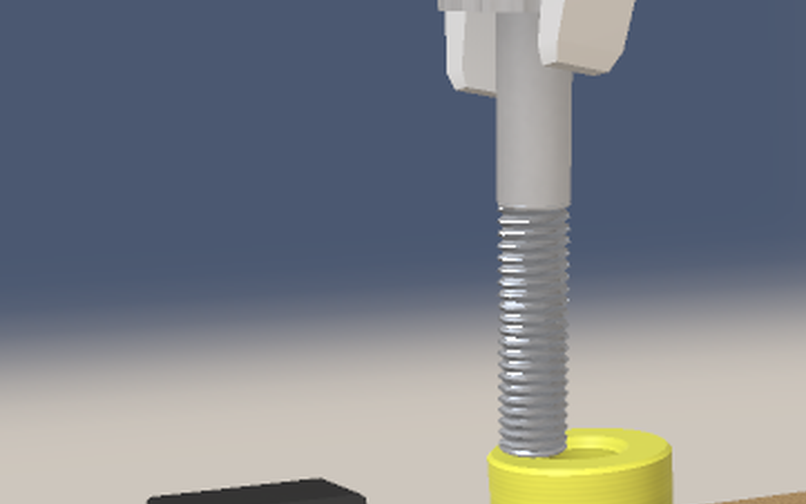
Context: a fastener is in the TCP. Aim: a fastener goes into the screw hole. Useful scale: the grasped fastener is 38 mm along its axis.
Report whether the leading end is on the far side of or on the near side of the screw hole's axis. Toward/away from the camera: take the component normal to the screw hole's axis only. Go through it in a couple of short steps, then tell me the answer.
Leading end at [533, 448], screw hole at [579, 447]
Gap along the axis ≈ 0.6 mm
Pushed straight in, it lands at [533, 454]
Its miss has a component of 4.6 px to the near side
Scale that way ≈ 2.72 px/mm
Offset = 4.6 / 2.72 = 1.7 mm
So: near side
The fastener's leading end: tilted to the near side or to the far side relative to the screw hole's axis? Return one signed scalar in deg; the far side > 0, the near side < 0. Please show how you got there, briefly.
If it were straight, the fastener would be seen about 77° from end-on
It's seen about 73° from end-on
Its back end leans 77 - 73 = 4° to the near side, so its leading end points to the far side
So: 4
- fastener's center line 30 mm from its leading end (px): [534, 68]
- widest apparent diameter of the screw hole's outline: 80 px
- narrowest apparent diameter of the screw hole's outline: 19 px
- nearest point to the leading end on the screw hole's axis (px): [578, 441]
